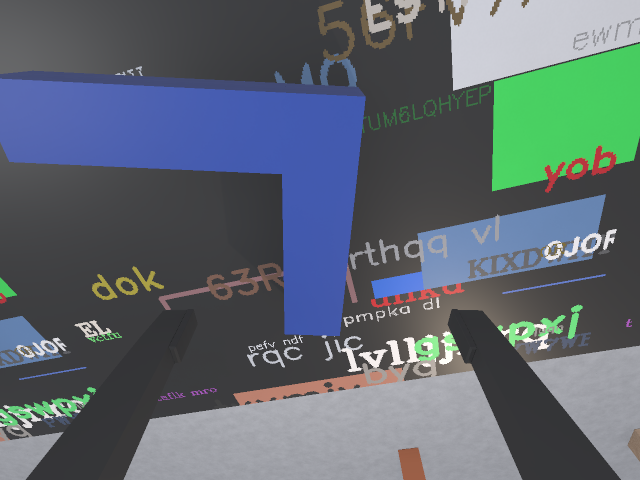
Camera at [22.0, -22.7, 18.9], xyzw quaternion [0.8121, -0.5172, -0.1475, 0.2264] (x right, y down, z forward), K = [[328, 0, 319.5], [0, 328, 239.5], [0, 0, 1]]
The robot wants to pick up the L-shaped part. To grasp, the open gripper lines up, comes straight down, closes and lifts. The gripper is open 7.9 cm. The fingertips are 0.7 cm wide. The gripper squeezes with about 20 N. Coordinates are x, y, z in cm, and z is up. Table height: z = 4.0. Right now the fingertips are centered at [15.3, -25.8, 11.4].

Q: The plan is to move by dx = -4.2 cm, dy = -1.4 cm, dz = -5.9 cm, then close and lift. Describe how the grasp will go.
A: It's held firmly, and lifts cleanly.

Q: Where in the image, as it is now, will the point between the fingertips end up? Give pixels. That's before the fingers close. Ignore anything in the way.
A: [313, 297]

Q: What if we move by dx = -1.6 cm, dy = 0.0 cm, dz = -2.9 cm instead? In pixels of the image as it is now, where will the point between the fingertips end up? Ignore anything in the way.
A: [305, 291]

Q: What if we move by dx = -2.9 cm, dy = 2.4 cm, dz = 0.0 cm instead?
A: [222, 351]
